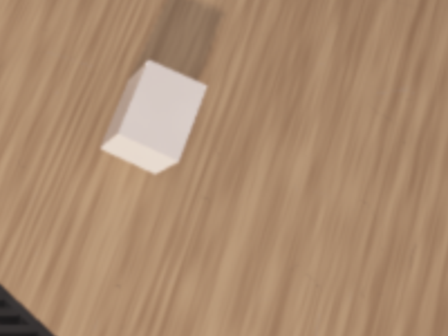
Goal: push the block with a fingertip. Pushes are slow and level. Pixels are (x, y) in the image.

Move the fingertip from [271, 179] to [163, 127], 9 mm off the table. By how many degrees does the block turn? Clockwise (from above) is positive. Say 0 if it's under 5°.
0

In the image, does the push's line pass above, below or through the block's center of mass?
Through it

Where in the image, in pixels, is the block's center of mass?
[151, 118]
